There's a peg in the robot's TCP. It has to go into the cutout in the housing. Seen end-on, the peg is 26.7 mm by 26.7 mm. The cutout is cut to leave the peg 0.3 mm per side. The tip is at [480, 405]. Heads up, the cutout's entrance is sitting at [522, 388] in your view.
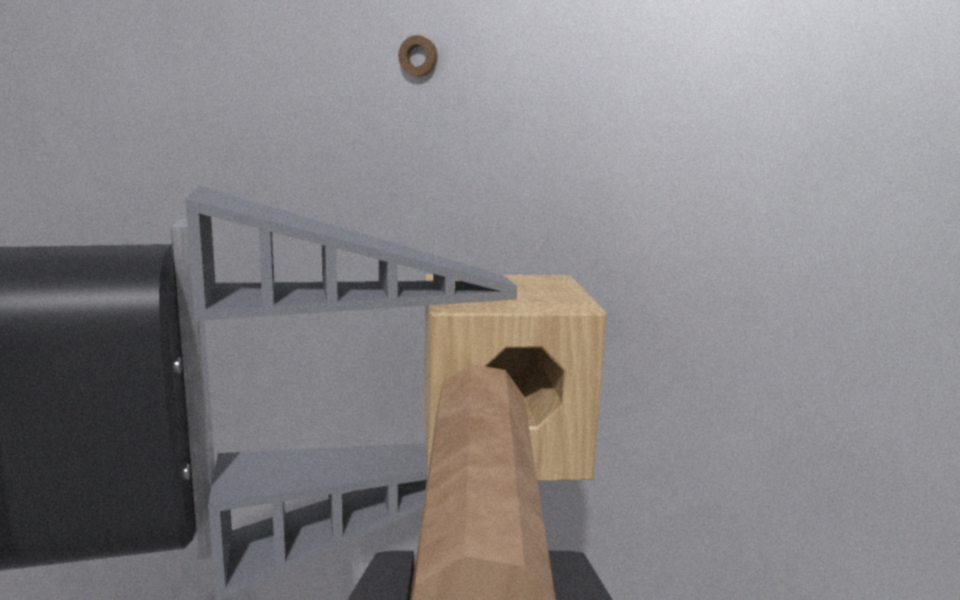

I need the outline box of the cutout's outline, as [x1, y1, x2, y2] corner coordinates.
[479, 348, 564, 427]
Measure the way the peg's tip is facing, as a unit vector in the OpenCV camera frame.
[0.00, -0.26, 0.96]
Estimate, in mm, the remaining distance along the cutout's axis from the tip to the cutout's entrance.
1.5 mm
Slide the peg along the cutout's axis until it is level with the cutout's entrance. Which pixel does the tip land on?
[479, 403]
